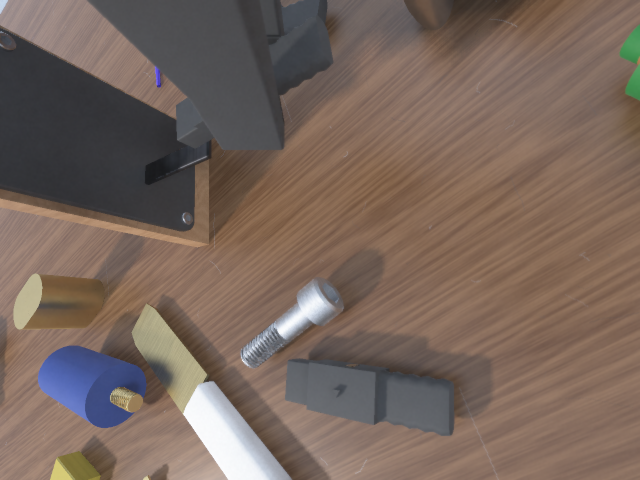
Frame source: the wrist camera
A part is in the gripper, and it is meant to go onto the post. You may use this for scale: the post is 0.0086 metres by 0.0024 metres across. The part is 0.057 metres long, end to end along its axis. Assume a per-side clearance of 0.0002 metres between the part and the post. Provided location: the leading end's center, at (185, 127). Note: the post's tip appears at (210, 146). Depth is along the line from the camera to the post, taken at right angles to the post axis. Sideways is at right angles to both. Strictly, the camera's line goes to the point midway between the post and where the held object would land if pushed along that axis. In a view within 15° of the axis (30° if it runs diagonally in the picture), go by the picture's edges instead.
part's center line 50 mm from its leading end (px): (303, 52)
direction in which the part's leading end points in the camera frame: [-0.83, 0.27, 0.48]
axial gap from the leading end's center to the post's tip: 1 mm
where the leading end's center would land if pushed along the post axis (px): (183, 128)
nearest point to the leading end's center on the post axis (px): (212, 145)
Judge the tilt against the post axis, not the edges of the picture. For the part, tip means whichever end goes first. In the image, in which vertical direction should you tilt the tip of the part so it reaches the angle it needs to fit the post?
Up
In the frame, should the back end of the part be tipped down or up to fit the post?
down
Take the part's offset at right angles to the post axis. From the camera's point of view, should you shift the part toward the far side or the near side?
The far side
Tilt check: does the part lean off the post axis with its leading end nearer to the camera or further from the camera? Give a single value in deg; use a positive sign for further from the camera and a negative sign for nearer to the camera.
-2
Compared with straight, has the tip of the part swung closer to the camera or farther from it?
closer
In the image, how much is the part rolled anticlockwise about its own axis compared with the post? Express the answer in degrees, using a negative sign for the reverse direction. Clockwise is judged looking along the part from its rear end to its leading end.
0
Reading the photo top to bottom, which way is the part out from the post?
Toward the top
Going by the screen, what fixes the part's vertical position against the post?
Bring it lower
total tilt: 5°
